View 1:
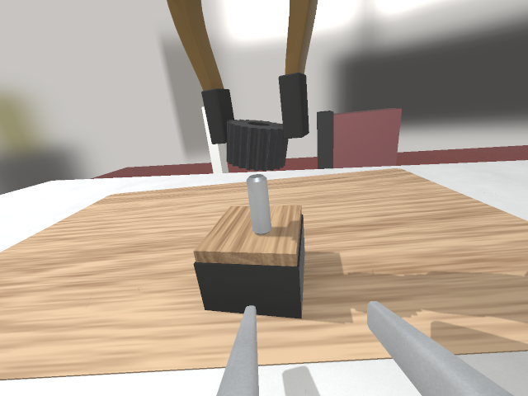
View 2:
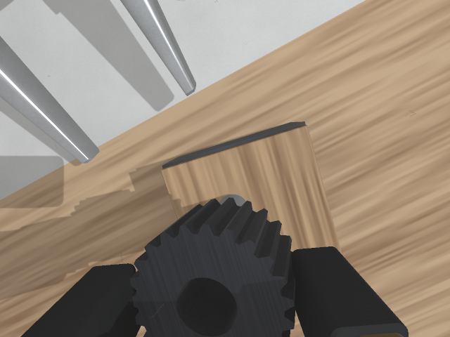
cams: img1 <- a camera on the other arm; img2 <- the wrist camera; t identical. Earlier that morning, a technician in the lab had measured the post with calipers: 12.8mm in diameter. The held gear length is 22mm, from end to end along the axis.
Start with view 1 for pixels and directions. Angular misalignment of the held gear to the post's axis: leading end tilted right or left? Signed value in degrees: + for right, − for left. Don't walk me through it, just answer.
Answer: -10

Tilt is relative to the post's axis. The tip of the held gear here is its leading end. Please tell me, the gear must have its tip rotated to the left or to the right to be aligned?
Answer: To the right.

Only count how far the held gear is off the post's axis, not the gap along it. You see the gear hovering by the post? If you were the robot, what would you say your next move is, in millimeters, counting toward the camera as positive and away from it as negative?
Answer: +1.9 mm

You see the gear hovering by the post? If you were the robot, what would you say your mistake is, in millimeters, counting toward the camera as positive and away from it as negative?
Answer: -1.9 mm

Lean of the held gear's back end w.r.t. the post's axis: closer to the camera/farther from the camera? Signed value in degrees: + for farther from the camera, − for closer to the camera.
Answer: -5

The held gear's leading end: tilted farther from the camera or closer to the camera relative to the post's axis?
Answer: Farther
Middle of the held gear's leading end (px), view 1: [255, 161]
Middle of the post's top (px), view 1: [256, 176]
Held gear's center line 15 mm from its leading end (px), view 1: [257, 136]
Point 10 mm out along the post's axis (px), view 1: [254, 159]
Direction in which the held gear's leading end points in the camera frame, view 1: [-0.09, 0.90, 0.42]
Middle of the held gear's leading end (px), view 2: [230, 260]
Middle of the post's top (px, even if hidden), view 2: [230, 242]
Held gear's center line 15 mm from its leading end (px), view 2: [215, 289]
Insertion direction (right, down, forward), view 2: [0.03, -0.15, 0.99]
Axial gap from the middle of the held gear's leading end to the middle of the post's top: 8.5 mm
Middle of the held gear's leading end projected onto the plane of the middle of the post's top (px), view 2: [231, 248]
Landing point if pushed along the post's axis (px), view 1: [257, 175]
